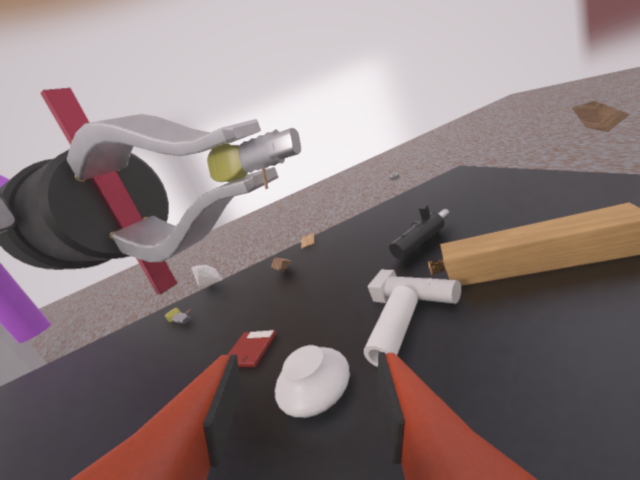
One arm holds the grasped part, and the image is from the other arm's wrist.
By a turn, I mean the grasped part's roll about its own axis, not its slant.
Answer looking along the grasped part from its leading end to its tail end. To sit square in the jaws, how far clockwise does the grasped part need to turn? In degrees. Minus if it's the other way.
-16

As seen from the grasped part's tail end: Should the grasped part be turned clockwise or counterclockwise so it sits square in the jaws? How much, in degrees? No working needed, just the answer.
clockwise, 16 degrees
